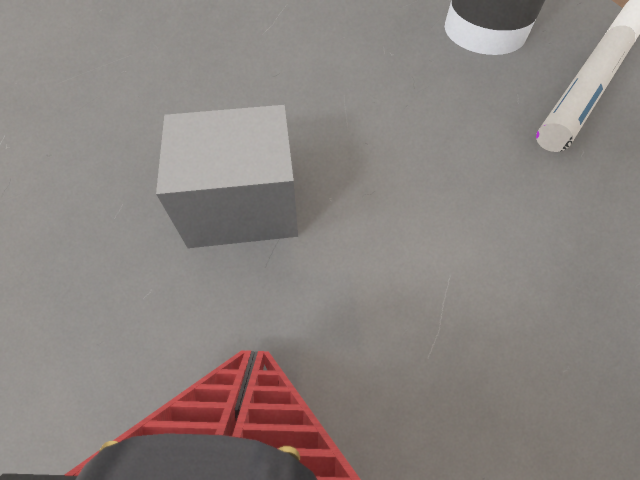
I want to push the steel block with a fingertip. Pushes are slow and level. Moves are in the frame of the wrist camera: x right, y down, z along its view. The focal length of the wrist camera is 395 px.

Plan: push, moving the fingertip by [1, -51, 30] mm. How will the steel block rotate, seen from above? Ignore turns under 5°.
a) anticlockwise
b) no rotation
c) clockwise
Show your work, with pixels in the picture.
The push goes from [255, 356] to [267, 216].
In the picture, it goes mostly up.
The center of mass is at [234, 178]. Projected to the push's height, it's at [239, 196].
The push's line passes right of the center of mass.
Pushing up, right of the center of mass, turns it counterclockwise.
Answer: a

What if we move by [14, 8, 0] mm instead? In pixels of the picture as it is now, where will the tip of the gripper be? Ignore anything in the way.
[295, 378]
